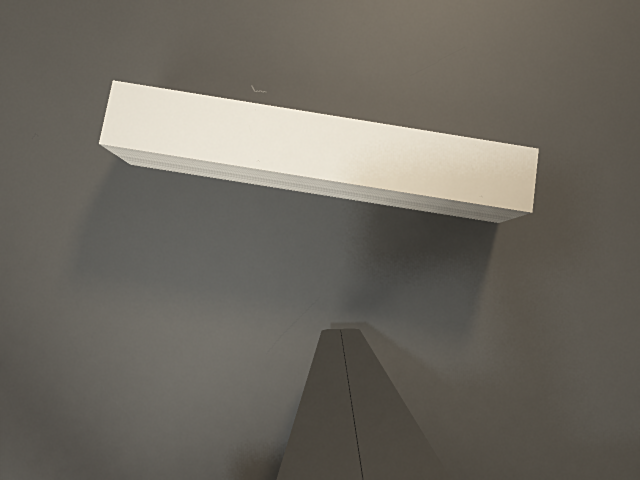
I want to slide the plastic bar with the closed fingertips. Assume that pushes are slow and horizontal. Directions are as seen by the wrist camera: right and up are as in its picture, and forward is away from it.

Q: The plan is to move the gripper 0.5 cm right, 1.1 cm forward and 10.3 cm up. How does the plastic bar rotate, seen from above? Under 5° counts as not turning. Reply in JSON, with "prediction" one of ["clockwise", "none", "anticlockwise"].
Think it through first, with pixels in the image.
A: The push goes from (340, 335) to (352, 48).
In the image, it goes mostly up.
The center of mass is at (320, 157).
The push's line passes right of the center of mass.
Pushing up, right of the center of mass, turns it counterclockwise.
Answer: {"prediction": "anticlockwise"}

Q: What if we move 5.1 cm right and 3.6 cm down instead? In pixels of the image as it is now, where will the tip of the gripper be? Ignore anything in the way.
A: (489, 440)

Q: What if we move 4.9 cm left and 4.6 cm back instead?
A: (134, 384)
